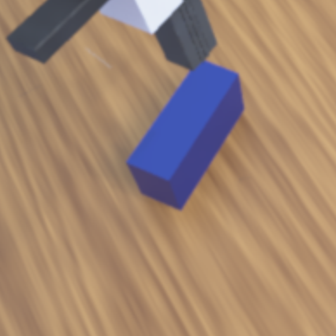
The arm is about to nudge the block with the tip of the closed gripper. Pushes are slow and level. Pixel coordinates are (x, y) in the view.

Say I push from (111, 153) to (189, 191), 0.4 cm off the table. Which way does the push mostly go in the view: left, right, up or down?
right

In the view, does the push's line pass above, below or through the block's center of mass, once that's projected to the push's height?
Below it

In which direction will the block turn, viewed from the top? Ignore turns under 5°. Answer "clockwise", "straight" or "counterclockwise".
counterclockwise
